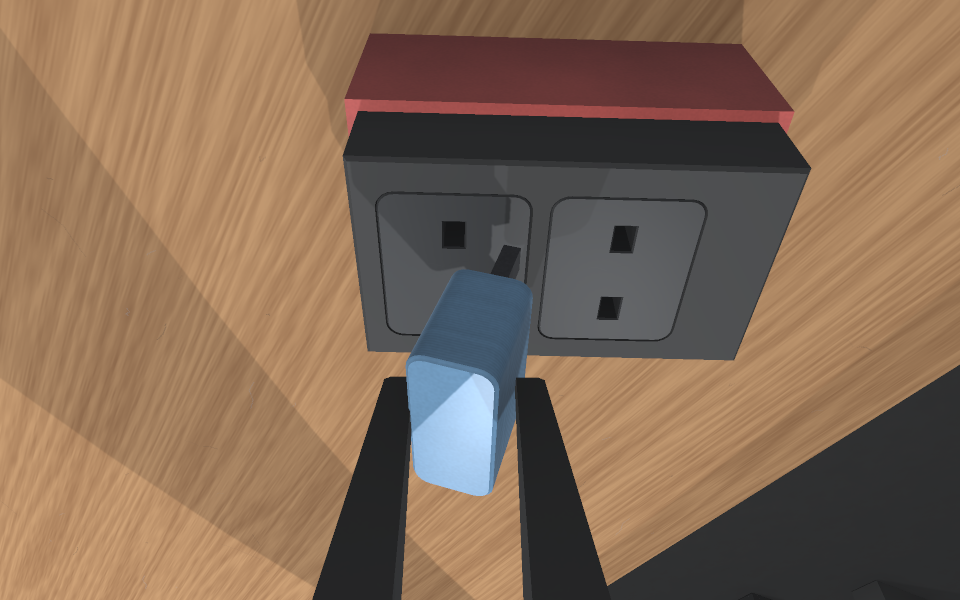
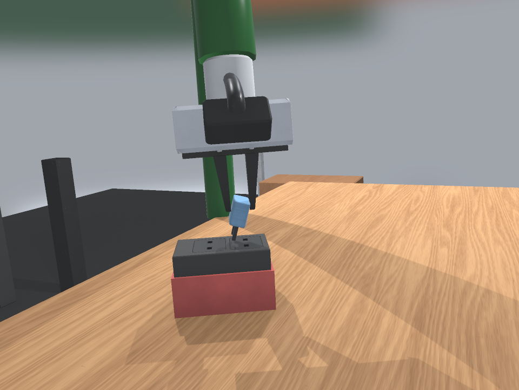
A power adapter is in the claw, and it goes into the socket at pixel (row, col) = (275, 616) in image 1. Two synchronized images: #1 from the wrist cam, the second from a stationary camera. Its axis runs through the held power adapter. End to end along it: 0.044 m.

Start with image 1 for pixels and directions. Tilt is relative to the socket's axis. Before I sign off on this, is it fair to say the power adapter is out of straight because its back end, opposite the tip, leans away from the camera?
No

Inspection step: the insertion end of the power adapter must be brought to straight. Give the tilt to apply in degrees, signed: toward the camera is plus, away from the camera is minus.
3°

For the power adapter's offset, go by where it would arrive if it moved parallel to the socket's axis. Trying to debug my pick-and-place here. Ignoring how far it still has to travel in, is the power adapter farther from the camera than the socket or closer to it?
Closer

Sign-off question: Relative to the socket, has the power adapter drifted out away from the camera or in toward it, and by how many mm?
In toward the camera, 5.2 mm

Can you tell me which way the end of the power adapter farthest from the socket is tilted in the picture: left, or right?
Left

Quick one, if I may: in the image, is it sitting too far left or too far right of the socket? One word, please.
left

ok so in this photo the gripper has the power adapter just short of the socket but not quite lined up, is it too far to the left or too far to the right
too far to the left

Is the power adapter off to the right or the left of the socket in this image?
The left
